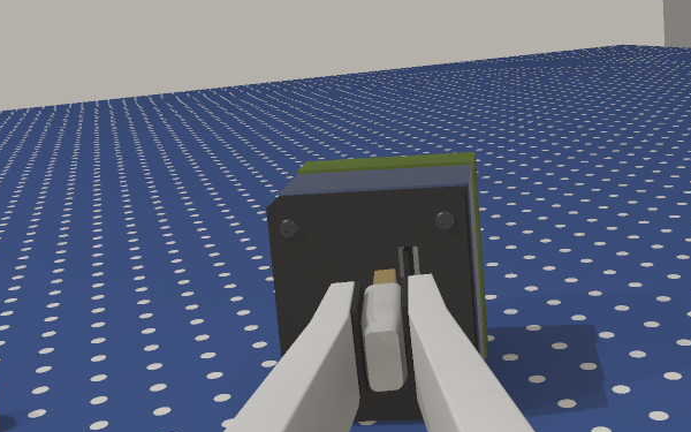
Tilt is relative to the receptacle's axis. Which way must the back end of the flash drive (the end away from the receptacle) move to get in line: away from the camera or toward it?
Away from the camera

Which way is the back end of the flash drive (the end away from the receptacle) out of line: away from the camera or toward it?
Toward it

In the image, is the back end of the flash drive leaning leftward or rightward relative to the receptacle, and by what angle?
Rightward, 6°

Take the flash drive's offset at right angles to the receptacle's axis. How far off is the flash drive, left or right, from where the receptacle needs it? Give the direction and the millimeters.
3 mm left

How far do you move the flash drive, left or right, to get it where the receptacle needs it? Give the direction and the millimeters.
3 mm right

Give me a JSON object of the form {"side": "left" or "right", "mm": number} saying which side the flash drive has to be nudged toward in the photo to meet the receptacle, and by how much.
{"side": "right", "mm": 3}

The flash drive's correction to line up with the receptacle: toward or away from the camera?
Away

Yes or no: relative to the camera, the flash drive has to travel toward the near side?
No
